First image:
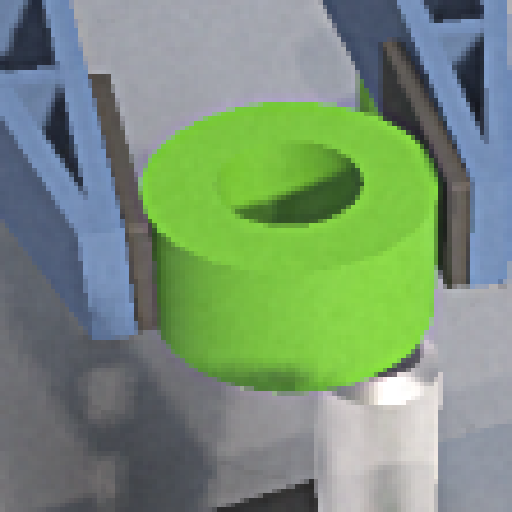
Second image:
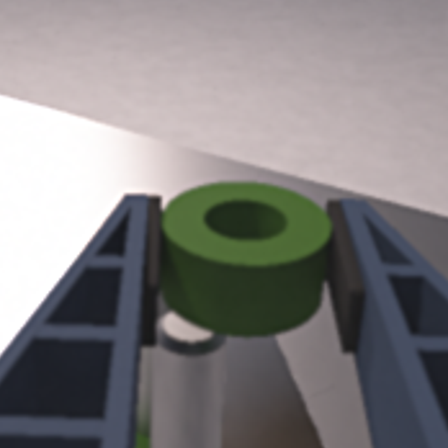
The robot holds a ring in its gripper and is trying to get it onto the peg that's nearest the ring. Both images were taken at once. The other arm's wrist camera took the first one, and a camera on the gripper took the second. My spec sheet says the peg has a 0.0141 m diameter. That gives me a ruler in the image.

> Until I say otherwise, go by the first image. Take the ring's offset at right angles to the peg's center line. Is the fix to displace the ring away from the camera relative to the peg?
Yes
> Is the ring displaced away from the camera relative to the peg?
No
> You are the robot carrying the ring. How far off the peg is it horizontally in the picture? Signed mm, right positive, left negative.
-8.8 mm
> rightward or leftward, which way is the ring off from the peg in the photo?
leftward
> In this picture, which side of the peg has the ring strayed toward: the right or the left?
It has strayed toward the left.
